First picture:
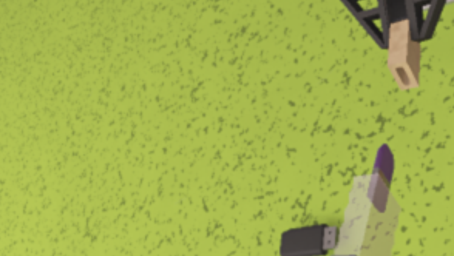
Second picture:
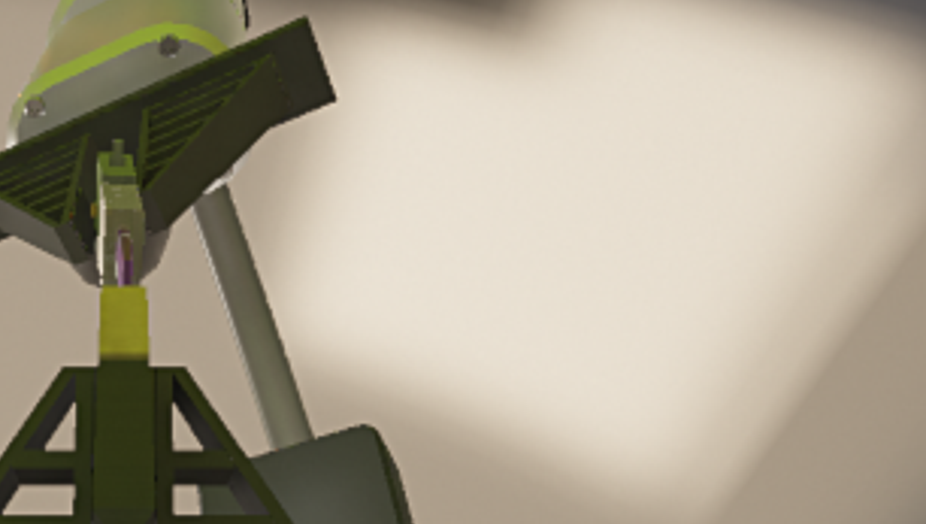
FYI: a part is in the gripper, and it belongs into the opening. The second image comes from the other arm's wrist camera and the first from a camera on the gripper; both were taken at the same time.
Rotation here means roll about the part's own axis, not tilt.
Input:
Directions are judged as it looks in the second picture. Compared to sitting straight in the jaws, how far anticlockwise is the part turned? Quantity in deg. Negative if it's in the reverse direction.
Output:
-27
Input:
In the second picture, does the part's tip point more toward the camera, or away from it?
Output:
toward
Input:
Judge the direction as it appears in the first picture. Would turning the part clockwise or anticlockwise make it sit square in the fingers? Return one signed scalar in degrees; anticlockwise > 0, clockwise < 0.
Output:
-27
